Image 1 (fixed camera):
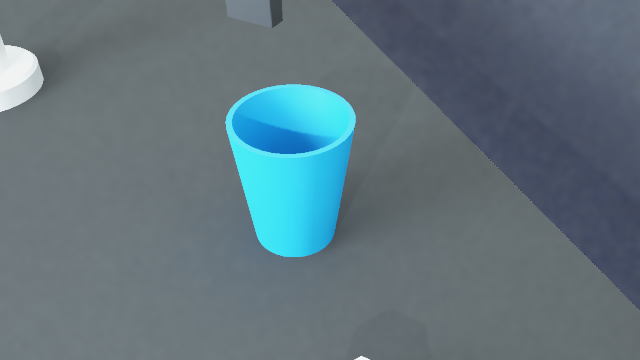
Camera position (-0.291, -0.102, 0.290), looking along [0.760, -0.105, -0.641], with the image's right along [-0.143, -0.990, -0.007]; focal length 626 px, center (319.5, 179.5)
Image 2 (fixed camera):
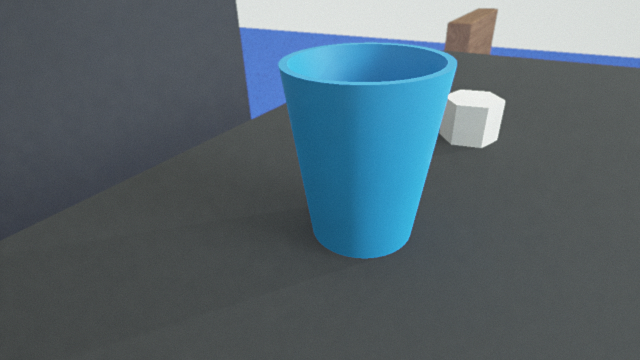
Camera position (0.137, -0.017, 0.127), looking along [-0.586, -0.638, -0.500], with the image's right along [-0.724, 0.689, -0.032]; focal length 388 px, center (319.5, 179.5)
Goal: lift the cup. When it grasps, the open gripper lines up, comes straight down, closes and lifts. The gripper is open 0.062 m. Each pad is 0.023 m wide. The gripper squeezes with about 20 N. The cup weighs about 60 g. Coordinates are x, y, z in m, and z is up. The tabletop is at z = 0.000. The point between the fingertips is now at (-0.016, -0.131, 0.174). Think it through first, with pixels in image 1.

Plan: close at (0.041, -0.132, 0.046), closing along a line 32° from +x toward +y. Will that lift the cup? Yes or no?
Open fingertips: (267, 121) and (326, 164)
Their height above the table: 0.046 m
Way in: a finger hits the cup at (341, 101).
Answer: No
